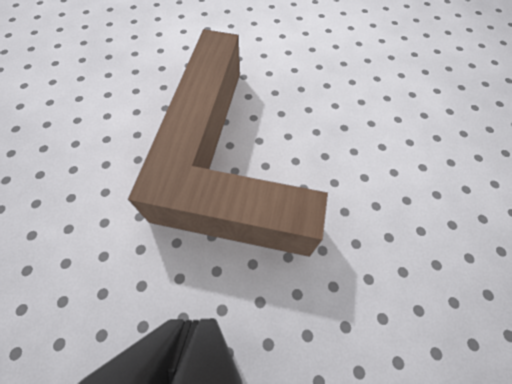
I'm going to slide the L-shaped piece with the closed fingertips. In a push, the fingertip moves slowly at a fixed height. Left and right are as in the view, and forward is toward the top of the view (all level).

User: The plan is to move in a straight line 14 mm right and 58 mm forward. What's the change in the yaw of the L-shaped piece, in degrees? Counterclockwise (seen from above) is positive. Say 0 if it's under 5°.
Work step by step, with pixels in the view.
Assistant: The push goes from (192, 328) to (237, 184).
In the view, it goes mostly up.
The center of mass is at (214, 151). Projected to the push's height, it's at (216, 159).
The push's line passes right of the center of mass.
Pushing up, right of the center of mass, turns it counterclockwise.
Answer: 15

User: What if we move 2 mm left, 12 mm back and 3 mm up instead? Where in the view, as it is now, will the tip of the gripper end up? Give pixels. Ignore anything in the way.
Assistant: (182, 367)
